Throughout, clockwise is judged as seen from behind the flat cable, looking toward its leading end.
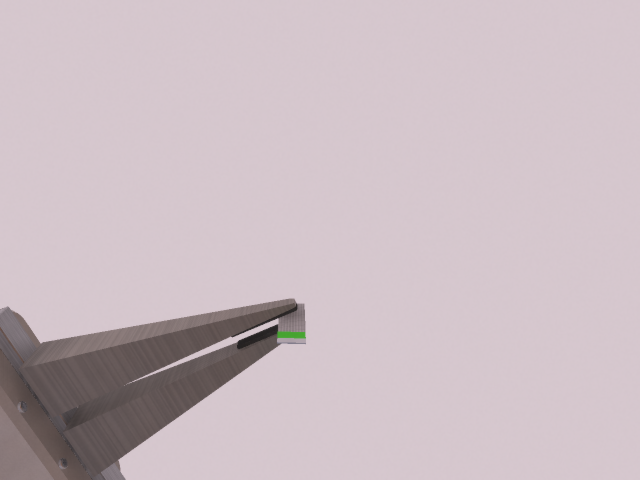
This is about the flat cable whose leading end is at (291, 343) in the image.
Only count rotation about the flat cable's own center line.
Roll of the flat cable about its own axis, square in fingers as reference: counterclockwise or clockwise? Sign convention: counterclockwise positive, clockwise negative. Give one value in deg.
27
